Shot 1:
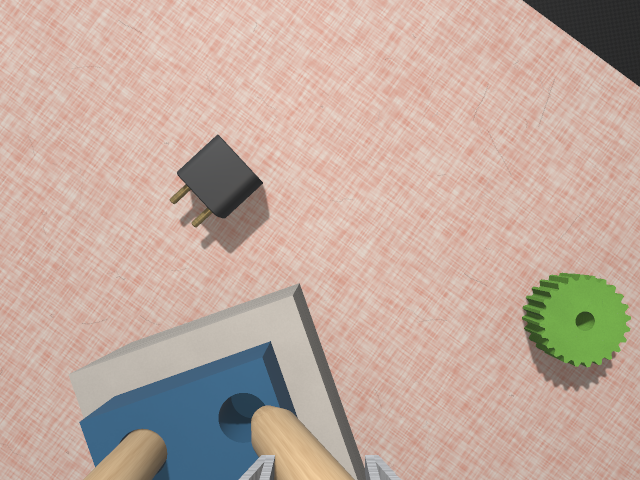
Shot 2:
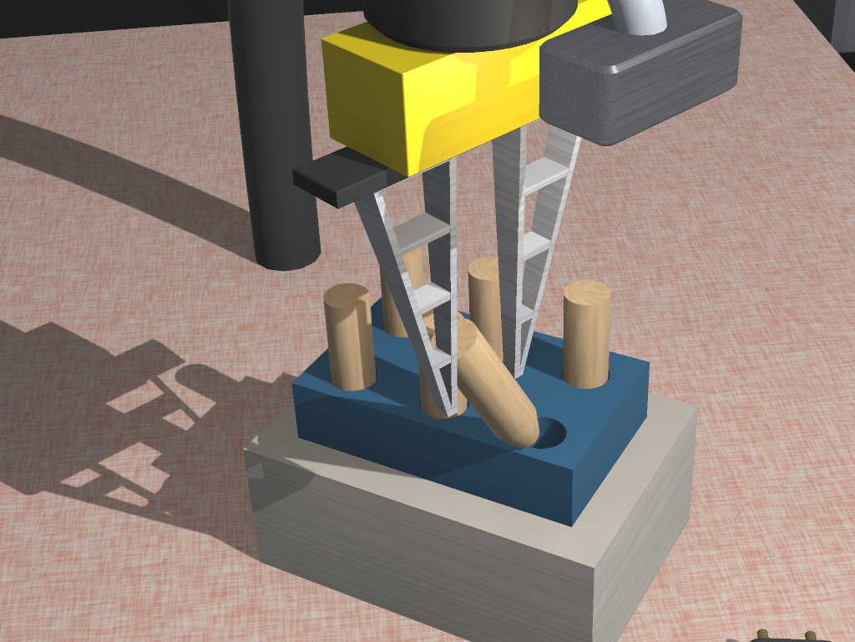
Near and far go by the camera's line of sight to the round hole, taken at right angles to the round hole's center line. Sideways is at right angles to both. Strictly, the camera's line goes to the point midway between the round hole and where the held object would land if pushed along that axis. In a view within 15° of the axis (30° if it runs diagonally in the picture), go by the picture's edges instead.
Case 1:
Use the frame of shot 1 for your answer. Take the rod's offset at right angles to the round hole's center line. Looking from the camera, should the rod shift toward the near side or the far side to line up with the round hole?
Far side

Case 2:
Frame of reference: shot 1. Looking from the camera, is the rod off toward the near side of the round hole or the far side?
Near side

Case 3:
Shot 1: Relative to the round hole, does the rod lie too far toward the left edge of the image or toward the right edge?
It lies too far toward the right edge.

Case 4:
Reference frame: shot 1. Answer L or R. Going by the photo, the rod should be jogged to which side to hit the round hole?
L

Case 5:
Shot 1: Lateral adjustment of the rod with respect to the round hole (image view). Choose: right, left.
Left

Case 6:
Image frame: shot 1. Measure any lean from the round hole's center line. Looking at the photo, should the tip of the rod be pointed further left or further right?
It should be pointed further right.

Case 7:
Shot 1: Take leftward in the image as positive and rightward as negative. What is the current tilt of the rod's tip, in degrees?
28°

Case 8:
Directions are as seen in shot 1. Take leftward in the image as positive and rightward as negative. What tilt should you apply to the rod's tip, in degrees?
-28°
